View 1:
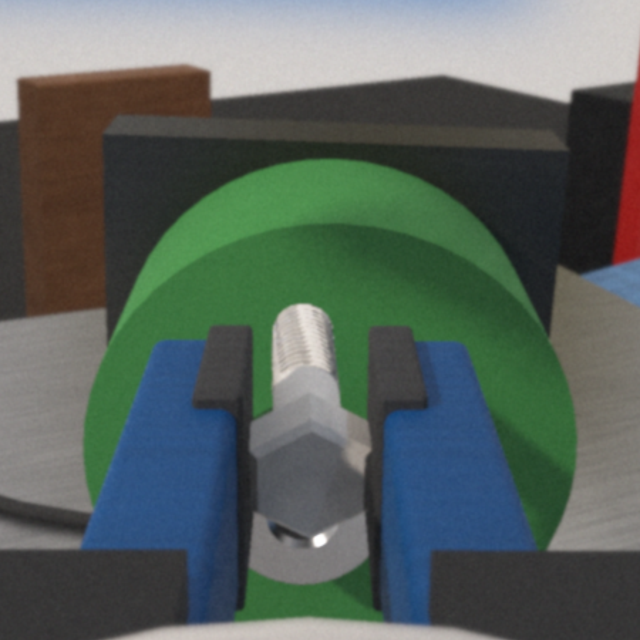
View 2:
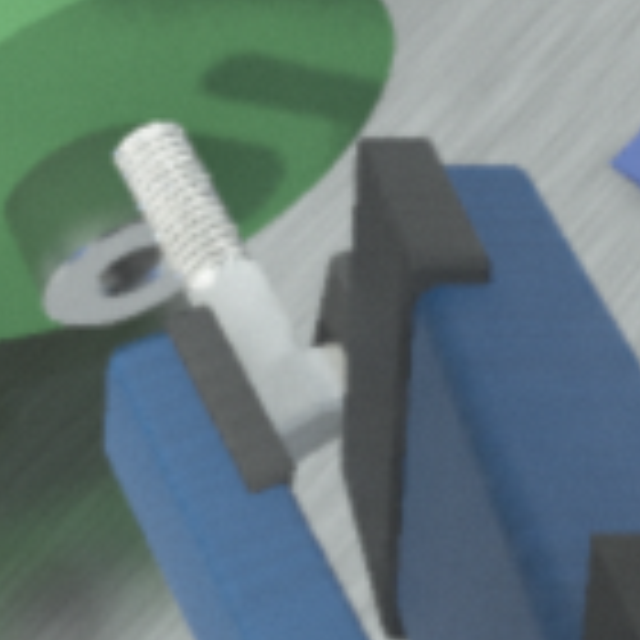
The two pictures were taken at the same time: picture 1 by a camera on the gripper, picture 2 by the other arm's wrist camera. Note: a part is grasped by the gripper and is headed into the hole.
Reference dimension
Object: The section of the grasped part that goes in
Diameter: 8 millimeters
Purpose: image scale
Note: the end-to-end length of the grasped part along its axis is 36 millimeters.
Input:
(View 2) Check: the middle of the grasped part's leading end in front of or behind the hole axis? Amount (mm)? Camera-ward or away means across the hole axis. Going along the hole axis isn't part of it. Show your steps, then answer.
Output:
View 2: tip at (147, 142), hole at (134, 271)
View 1: tip at (302, 329), hole at (303, 516)
Let g be the gap along the axis, d the offset away from view 2's camera, and s the offset to the right in view 2
s ≈ 7.7 mm
In view 2 it looks -11.4 mm out along the axis: 0.9 g + 0.43 d - 0.01 s = -11.4
In view 1 it looks -23.8 mm out along the axis: 0.53 g + 0.81 d - 0.25 s = -23.8
Solving: g = 0.5 mm, d = -27.3 mm
Final answer: In front, 27.3 mm

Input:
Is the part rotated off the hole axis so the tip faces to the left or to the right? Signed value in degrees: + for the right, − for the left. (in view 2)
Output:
-1

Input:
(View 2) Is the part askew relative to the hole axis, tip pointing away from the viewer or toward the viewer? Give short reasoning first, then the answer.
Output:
Tip at (147, 142)
30 mm back along its center line: (280, 386)
If it were straight, that would be at (272, 382)
The difference has a component of 7.6 px away from the viewer
At about 3.73 px/mm, that's 7.6 / 3.73 = 2.0 mm
Its rear end leans asin(2.0 / 30) = 4° that way, so its tip points toward the viewer
Final answer: Toward
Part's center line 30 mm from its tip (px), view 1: (309, 453)
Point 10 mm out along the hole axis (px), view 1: (302, 557)
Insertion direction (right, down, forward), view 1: [-0.01, -0.30, 0.95]
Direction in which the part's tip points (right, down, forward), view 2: [-0.42, -0.76, 0.50]
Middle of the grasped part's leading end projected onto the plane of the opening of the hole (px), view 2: (145, 140)
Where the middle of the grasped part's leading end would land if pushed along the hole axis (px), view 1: (302, 328)

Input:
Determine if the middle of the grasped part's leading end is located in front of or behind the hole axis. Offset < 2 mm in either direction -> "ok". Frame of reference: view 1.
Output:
In front

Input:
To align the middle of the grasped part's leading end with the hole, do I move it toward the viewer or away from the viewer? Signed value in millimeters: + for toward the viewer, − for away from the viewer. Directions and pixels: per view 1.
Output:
-28.3

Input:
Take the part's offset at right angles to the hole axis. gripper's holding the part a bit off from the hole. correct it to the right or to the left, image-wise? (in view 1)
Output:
to the right

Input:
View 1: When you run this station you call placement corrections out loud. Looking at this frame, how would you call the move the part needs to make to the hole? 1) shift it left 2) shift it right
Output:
2
